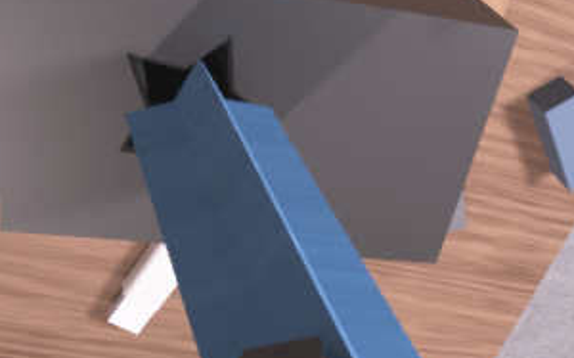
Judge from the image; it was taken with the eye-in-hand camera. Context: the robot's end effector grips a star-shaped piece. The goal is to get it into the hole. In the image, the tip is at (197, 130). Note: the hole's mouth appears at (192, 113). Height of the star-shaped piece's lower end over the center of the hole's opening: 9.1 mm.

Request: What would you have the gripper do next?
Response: Swing the star-shaped piece's tail end 5 deg left and 3 deg toward the camera, pivoting on its tip. Turn it 26 deg clockwise, as seen from its tail end. Then slide it straight in.
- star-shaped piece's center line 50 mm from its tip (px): (256, 262)
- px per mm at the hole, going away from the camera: 4.4
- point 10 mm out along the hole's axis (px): (197, 132)
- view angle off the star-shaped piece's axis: 28 deg
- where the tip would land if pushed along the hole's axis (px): (193, 112)
